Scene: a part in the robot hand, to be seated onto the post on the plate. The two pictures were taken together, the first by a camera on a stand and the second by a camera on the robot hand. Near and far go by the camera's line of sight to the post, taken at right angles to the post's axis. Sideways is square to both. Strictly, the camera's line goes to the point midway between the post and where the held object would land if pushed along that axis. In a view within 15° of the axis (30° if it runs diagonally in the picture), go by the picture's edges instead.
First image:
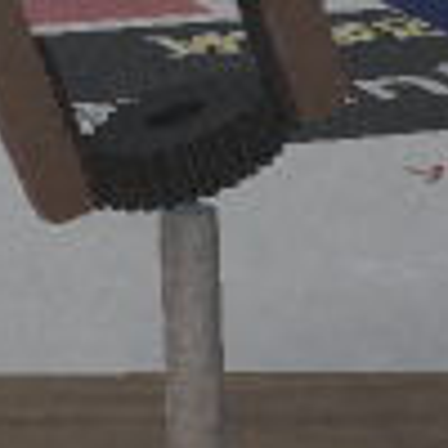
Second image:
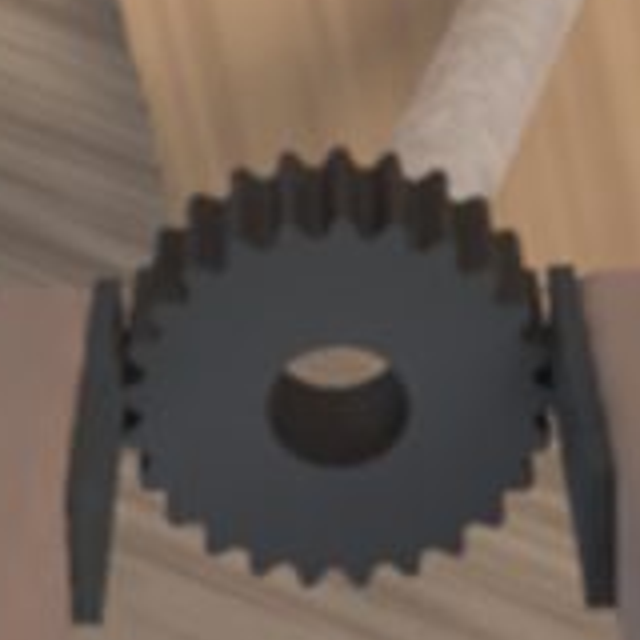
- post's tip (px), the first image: (187, 208)
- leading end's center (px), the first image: (196, 168)
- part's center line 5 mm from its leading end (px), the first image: (181, 131)
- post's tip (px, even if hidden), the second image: (378, 296)
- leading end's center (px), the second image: (336, 328)
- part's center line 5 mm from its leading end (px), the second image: (337, 383)
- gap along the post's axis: 5.2 mm
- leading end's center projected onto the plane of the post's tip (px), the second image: (363, 274)
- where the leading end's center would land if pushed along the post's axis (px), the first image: (197, 210)

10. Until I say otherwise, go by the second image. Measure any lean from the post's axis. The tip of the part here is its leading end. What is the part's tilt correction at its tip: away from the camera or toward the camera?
The tip needs 10° toward the camera.

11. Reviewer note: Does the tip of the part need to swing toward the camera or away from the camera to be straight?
The tip needs to swing 10° toward the camera.

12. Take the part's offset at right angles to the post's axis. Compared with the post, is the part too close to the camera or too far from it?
Too close

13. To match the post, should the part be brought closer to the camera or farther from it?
Farther

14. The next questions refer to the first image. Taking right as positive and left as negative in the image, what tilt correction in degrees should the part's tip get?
-18°

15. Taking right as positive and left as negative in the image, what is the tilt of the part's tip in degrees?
18°

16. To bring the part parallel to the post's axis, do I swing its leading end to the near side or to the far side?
near side
